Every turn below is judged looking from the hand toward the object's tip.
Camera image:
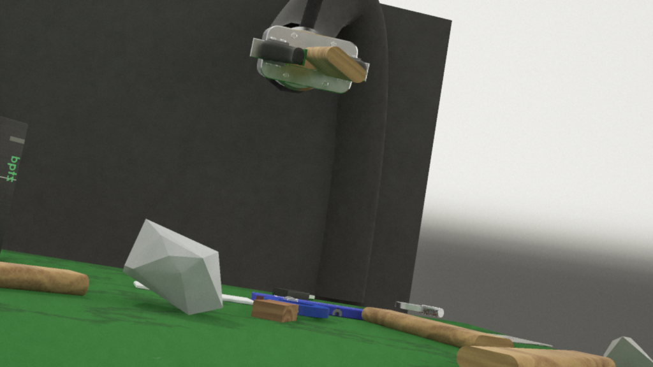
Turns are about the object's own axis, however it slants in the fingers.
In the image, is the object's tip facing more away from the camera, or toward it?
Toward
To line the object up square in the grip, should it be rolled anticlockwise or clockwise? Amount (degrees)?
28° clockwise
